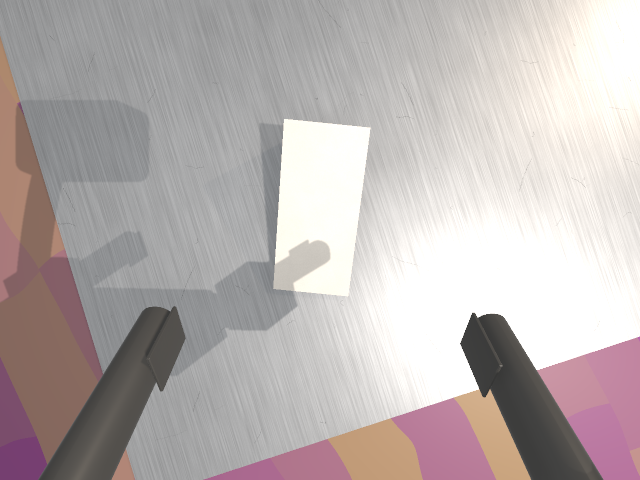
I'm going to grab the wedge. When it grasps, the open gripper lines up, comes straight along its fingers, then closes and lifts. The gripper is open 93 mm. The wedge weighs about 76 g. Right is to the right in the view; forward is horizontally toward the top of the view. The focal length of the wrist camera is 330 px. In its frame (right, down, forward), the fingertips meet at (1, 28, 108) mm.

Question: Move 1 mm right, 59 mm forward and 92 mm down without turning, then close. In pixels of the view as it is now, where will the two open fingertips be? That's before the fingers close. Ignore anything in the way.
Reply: (245, 191) and (397, 194)

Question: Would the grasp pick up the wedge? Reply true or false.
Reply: true

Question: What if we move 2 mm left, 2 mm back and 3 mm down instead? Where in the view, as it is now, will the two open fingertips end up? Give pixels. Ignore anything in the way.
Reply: (177, 326) and (454, 331)

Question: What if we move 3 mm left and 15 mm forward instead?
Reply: (173, 275) and (456, 281)

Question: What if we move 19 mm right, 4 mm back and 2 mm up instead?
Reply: (238, 335) and (528, 341)

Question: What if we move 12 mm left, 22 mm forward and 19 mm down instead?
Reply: (170, 253) and (412, 258)
